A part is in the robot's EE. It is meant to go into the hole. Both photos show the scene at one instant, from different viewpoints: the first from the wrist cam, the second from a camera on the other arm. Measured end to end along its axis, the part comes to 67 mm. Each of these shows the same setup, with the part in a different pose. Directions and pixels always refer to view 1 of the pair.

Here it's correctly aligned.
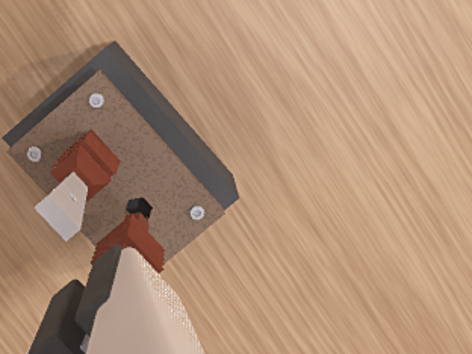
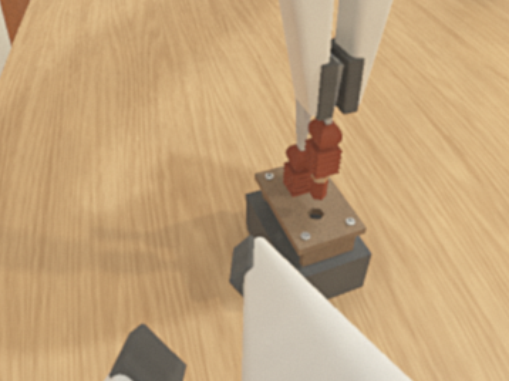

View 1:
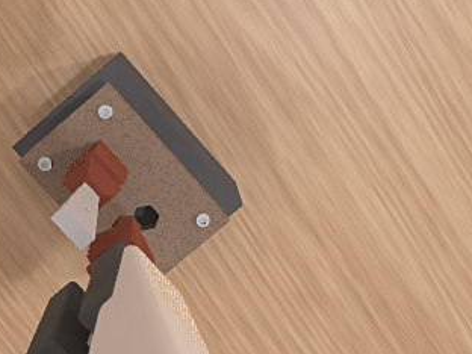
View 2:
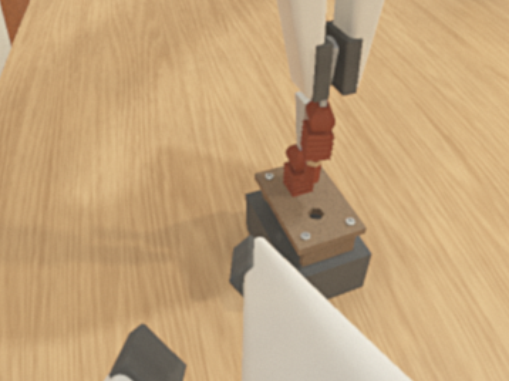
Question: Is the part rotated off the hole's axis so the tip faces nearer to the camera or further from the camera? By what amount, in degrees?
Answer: further, 1 degree
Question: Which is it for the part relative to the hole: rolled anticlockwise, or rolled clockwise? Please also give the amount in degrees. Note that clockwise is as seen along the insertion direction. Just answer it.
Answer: clockwise, 15 degrees
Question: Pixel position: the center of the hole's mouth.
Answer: [145, 218]
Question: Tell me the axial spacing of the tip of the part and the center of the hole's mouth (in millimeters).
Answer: 17 mm
